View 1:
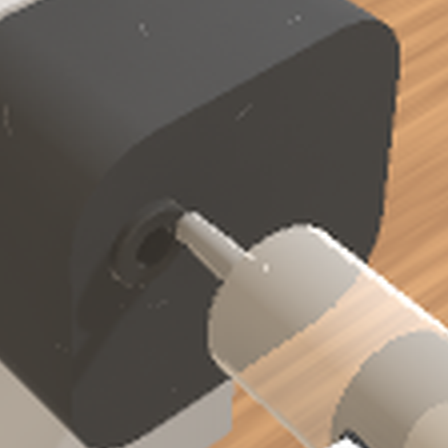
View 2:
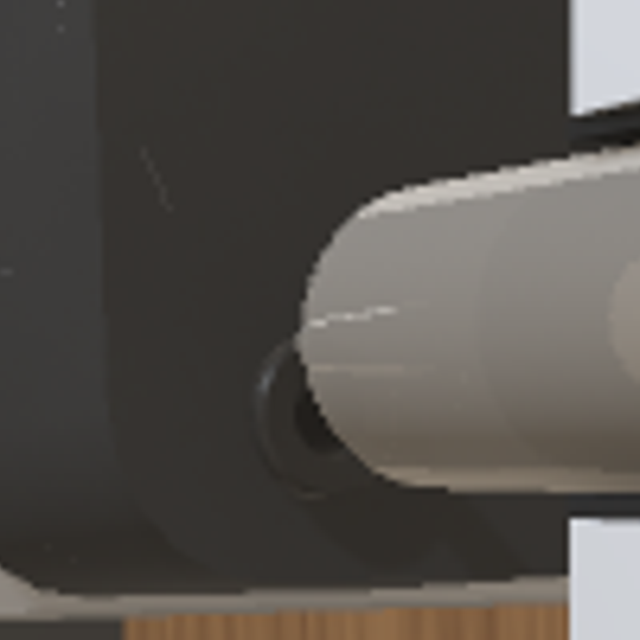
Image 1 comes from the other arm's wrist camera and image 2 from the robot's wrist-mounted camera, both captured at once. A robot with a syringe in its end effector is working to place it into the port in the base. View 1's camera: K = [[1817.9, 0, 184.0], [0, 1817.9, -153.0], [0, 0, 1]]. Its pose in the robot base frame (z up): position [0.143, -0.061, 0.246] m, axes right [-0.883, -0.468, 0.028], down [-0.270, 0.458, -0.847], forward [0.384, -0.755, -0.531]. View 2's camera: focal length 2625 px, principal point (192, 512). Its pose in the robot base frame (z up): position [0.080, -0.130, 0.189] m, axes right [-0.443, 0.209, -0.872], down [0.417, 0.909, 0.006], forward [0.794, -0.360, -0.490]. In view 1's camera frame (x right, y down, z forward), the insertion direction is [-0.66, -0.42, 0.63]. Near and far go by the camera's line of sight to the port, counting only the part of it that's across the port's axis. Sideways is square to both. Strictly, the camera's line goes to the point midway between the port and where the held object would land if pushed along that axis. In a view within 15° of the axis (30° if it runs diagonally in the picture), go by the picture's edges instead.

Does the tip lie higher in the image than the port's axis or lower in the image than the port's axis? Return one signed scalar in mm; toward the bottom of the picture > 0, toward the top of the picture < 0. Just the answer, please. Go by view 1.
-4.3
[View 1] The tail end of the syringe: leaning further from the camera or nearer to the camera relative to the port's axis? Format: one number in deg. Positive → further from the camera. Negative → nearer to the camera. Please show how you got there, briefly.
If it were straight, the syringe would be seen about 58° from end-on
It's seen about 50° from end-on
Its tail end leans 58 - 50 = 8° nearer to the camera, so its tip points further from the camera
So: -8
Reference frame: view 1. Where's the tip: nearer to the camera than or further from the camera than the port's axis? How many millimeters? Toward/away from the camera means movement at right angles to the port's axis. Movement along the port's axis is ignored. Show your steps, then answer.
View 1: tip at (187, 226), port at (154, 247)
View 2: tip at (321, 345), port at (330, 415)
Let g be the gap along the axis, d the offset away from view 1's camera, and s the offset downward in view 1
s ≈ -4.3 mm
In view 1 it looks 1.4 mm out along the axis: 0.84 g + 0.53 d + 0.01 s = 1.4
In view 2 it looks -4.8 mm across the axis (down is positive): -0.43 d + 0.9 s = -4.8
Solving: g = 0.4 mm, d = 2.2 mm
So: Further, 2.2 mm
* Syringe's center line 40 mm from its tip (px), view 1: (417, 422)
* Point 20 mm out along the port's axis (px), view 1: (271, 347)
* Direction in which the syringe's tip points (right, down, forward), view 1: [-0.59, -0.35, 0.73]
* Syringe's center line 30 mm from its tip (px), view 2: (550, 328)
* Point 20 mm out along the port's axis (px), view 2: (503, 384)
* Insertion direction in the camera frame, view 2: [-0.49, 0.06, 0.87]
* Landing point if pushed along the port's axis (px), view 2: (318, 346)
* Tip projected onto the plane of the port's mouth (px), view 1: (185, 224)
